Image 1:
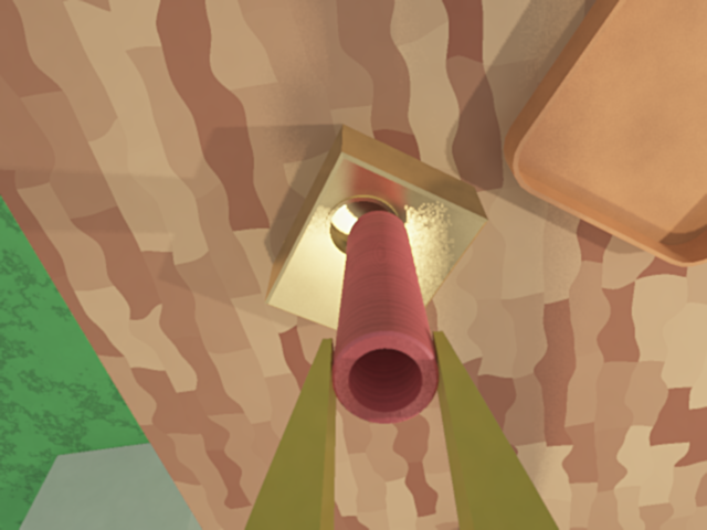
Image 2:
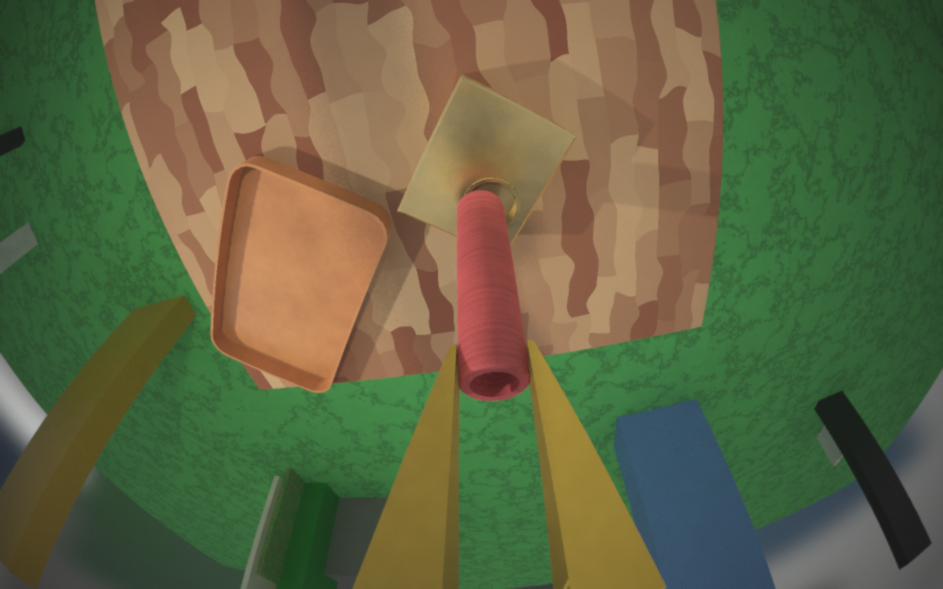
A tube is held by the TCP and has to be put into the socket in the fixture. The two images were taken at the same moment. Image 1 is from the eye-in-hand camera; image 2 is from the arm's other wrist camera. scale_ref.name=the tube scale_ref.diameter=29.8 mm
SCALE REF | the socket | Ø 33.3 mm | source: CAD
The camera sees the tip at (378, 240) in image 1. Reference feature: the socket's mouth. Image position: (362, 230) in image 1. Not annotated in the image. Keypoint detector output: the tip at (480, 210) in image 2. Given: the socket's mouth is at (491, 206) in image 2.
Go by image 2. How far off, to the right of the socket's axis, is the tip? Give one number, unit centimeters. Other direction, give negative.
-0.73

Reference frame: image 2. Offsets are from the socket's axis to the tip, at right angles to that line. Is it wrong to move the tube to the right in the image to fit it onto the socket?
No

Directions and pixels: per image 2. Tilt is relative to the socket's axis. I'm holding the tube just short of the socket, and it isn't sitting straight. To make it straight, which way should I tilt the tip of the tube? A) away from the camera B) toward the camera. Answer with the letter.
A

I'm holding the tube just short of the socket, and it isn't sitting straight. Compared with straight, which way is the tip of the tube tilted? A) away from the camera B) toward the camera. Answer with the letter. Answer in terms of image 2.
B

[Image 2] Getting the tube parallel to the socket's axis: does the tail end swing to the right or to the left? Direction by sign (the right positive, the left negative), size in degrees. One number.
-0.2

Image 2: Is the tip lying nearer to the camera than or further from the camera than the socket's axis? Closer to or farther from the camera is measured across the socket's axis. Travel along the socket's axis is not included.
nearer
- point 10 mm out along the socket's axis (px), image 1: (363, 241)
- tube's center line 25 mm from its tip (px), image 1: (379, 258)
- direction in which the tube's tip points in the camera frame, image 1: [0.03, -0.35, 0.94]
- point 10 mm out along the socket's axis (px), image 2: (492, 211)
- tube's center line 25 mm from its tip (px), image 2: (482, 234)
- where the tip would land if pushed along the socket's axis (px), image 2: (479, 205)
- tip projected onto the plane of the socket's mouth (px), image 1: (377, 231)

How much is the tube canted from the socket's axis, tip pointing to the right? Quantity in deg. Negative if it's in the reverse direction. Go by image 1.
0.8
